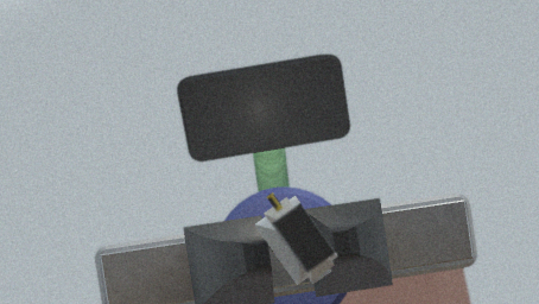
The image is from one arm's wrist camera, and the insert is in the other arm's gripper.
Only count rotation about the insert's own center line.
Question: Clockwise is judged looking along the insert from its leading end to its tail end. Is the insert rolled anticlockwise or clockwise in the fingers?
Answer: Anticlockwise
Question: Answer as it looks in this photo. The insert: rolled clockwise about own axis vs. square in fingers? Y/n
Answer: No
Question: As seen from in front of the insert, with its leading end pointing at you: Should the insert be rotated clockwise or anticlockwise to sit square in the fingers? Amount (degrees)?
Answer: 27° clockwise
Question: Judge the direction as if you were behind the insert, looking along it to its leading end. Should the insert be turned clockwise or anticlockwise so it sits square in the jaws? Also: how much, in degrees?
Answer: 27° anticlockwise
